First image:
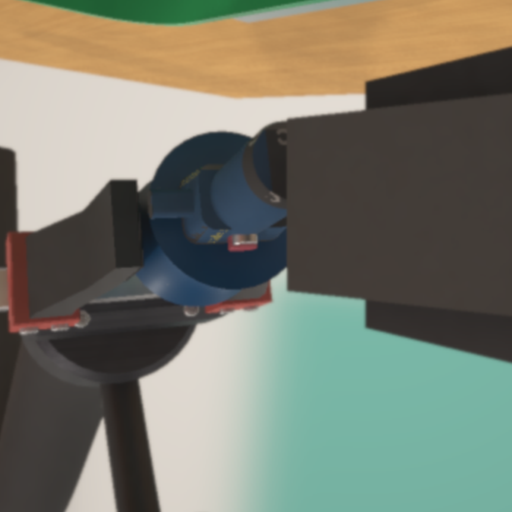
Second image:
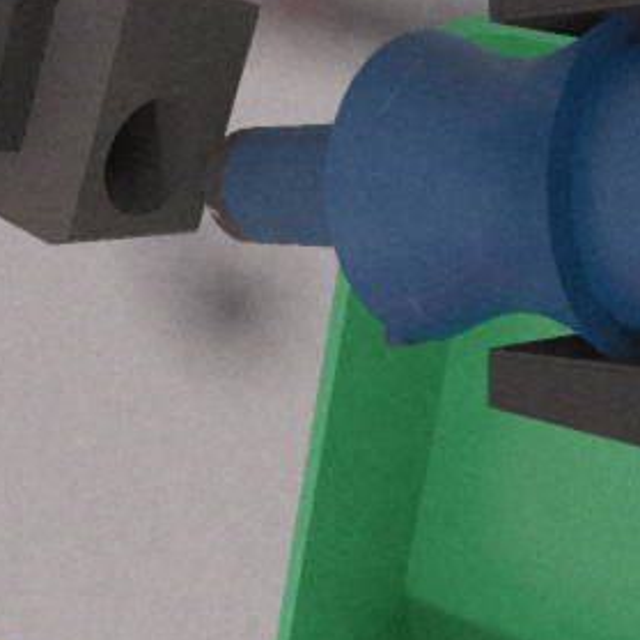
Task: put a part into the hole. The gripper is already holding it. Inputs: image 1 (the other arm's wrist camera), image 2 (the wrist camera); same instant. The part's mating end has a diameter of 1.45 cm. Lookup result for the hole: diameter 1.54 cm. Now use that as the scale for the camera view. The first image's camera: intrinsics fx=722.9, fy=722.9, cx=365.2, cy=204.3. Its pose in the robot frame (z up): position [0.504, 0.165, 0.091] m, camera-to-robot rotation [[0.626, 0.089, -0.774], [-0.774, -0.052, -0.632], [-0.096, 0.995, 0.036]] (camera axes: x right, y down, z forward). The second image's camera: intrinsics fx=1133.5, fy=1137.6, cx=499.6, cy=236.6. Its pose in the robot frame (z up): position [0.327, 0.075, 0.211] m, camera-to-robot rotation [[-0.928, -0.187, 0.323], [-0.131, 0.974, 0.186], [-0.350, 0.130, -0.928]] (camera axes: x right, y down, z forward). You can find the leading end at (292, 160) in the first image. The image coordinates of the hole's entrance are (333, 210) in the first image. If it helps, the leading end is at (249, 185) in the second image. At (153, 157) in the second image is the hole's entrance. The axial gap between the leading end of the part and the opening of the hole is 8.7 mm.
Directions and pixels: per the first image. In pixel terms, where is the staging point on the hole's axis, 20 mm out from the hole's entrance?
(249, 210)
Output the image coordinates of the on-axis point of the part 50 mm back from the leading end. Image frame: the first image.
(207, 227)
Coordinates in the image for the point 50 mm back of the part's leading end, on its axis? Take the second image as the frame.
(573, 186)
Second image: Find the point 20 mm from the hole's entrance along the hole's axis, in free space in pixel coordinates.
(280, 218)
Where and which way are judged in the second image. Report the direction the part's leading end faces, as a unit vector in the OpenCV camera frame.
[-0.77, -0.03, 0.63]
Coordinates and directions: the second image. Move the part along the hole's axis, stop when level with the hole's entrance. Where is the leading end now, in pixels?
(197, 160)
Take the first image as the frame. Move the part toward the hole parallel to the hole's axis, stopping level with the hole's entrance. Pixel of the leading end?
(331, 158)
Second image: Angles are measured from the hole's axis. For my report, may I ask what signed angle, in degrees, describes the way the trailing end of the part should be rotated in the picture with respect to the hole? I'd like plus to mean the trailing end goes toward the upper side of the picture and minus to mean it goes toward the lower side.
-15°
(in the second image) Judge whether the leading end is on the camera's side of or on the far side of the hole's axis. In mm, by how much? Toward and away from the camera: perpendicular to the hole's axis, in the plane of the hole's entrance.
Far side, 8.0 mm
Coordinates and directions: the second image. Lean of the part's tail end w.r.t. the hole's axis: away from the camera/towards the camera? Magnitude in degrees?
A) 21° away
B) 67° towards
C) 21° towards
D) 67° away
C
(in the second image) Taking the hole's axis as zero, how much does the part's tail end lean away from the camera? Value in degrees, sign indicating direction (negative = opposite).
-21
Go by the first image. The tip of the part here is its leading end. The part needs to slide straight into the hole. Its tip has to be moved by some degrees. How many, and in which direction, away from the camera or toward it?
21 degrees, away from the camera.
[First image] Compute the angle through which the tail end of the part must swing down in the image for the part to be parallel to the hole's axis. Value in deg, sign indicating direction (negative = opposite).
-15
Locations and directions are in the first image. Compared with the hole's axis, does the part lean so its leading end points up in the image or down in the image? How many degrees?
Up, 15°
